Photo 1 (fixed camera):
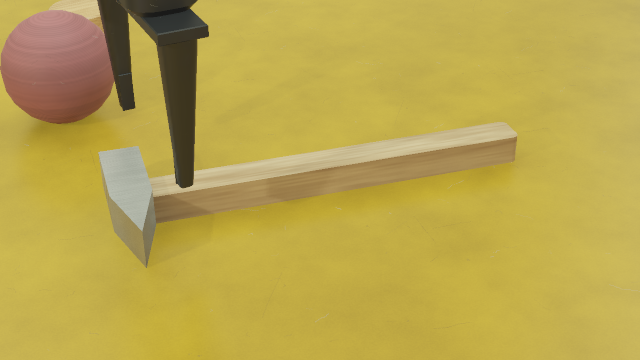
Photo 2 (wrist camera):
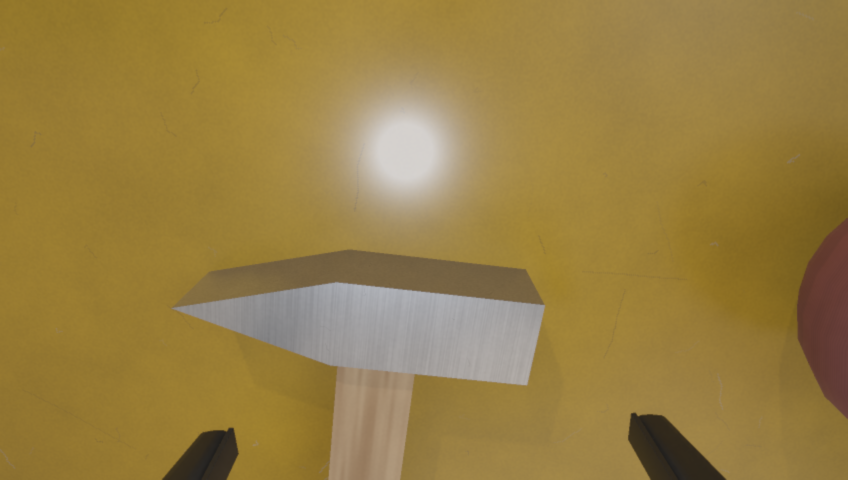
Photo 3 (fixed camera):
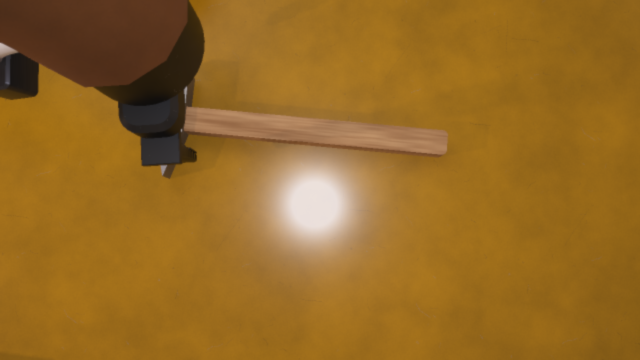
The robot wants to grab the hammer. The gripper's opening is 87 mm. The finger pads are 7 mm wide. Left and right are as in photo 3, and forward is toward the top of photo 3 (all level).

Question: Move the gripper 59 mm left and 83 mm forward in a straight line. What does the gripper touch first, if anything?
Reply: The ball
